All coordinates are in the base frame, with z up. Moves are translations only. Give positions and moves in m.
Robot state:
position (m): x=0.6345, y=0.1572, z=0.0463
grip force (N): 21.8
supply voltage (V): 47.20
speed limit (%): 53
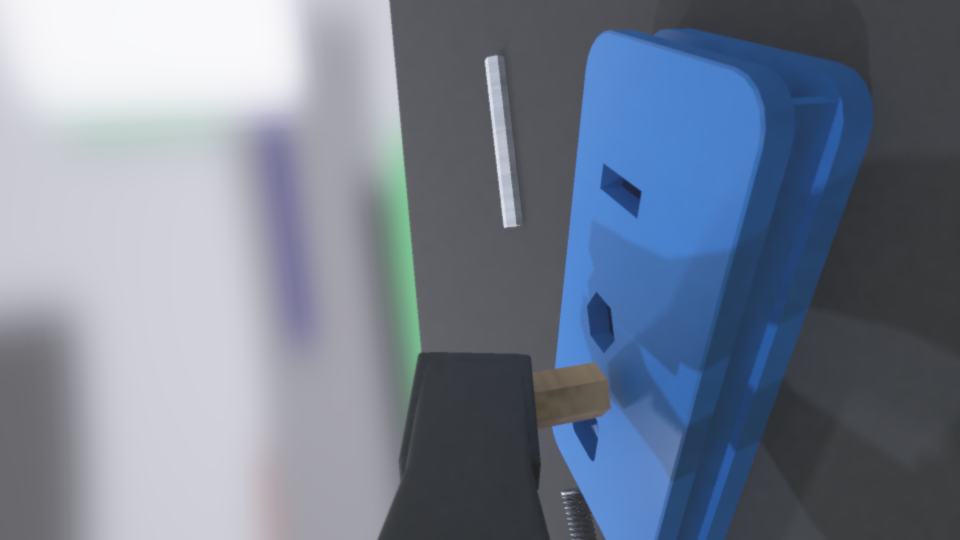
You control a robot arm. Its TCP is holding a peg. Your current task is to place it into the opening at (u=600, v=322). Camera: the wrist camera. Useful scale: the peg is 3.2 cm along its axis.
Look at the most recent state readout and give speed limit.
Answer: 53%

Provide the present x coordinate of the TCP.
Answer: 0.6345 m

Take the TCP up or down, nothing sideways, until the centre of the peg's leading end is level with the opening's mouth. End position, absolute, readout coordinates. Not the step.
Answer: x=0.6345, y=0.1572, z=0.0429
